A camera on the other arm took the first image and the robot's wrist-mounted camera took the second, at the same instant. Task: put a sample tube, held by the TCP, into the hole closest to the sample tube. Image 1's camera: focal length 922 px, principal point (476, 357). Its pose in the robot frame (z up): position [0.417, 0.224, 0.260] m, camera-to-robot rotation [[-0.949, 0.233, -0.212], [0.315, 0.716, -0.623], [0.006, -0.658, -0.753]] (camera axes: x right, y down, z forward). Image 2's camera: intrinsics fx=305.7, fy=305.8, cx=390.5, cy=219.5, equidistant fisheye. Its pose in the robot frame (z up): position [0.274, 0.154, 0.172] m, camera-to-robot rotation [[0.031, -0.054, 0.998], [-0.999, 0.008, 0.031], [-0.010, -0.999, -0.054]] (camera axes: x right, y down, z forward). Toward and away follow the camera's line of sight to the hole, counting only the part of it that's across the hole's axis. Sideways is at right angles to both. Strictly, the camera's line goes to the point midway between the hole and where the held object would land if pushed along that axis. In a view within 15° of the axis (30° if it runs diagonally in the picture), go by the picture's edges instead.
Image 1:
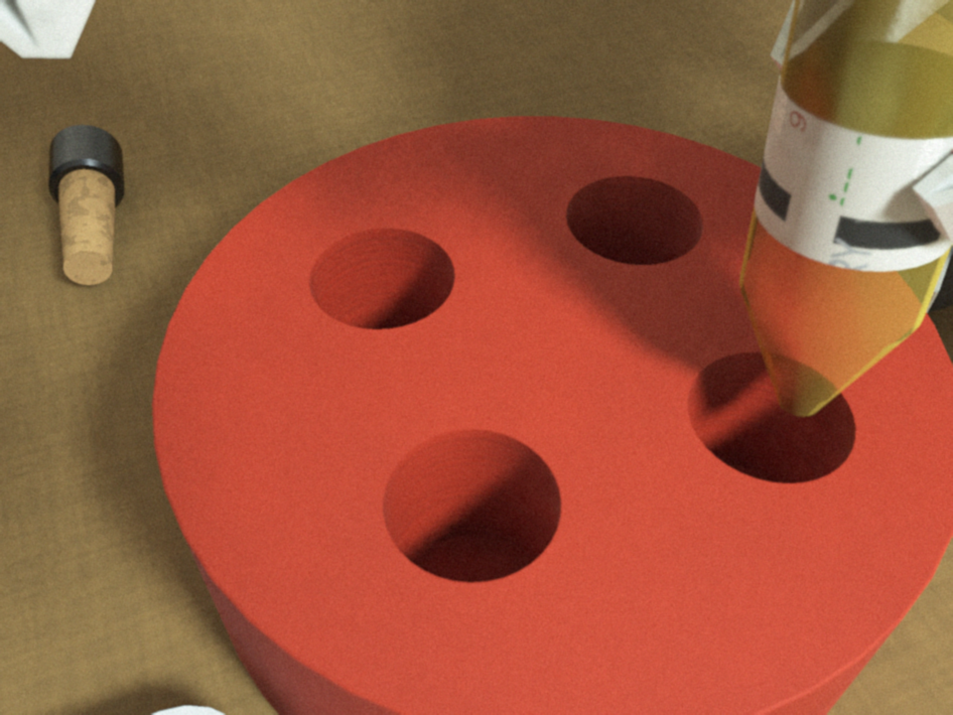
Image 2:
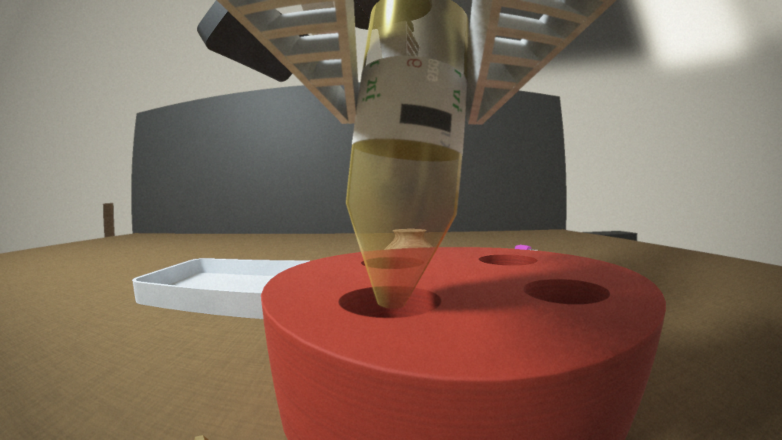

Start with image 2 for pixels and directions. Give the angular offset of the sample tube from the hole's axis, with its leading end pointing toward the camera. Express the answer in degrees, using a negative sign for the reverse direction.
0.2

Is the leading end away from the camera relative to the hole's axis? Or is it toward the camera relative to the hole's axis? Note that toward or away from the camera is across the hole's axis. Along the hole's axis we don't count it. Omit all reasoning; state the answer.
toward

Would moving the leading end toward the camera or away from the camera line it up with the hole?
away

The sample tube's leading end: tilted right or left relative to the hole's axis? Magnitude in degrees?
left, 6.4°

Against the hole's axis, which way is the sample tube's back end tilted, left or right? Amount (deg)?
right, 6.4°
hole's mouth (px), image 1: (770, 414)
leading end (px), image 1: (798, 402)
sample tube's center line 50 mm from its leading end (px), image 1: (884, 104)
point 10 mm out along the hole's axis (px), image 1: (787, 371)
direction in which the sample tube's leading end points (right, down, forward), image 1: [0.04, 0.73, 0.68]
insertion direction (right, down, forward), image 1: [-0.01, 0.66, 0.75]
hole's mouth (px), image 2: (389, 299)
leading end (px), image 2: (391, 304)
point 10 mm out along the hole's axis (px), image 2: (389, 259)
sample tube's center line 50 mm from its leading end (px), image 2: (413, 88)
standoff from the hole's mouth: 0.5 mm
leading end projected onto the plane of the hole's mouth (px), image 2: (391, 306)
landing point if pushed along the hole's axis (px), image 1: (797, 403)

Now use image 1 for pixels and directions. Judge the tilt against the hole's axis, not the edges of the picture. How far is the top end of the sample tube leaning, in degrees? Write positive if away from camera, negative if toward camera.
+4.1°

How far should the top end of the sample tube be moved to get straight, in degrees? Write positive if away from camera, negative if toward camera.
-4.1°
